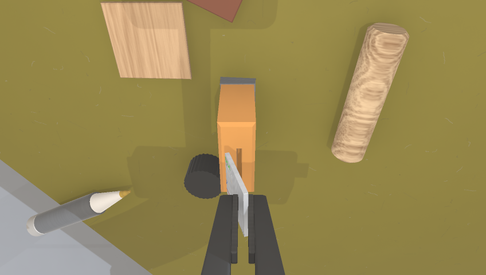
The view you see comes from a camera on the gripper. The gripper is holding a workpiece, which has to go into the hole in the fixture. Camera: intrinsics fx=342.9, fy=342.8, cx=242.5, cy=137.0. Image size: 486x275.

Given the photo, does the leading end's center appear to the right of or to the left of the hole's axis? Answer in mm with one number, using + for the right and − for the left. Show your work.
Leading end at [227, 172], hole at [239, 166]
Gap along the axis ≈ 10.3 mm
Pushed straight in, it lands at [228, 159]
Its miss has a component of 10.9 px to the left
Scale that way ≈ 1.91 px/mm
Offset = 10.9 / 1.91 = 5.7 mm
So: -5.7

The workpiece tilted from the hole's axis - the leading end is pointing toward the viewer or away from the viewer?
Away

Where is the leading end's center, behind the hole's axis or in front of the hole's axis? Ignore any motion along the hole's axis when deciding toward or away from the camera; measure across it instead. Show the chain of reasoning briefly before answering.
Leading end at [227, 172], hole at [239, 166]
Gap along the axis ≈ 10.3 mm
Pushed straight in, it lands at [228, 159]
Its miss has a component of 7.1 px toward the viewer
Scale that way ≈ 1.43 px/mm
Offset = 7.1 / 1.43 = 5.0 mm
So: In front

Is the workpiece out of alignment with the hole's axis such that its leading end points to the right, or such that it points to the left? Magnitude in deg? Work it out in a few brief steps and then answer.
Leading end at [227, 172]
30 mm back along its center line: [244, 212]
If it were straight, that would be at [225, 221]
The difference has a component of 19.2 px to the right
At about 2.35 px/mm, that's 19.2 / 2.35 = 8.2 mm
Its tail end leans asin(8.2 / 30) = 16° that way, so its leading end points to the left
So: Left, 16°

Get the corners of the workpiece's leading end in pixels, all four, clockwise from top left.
[224, 152], [229, 152], [230, 191], [226, 192]

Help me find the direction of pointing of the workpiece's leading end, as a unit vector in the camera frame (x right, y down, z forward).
[-0.28, -0.48, 0.83]
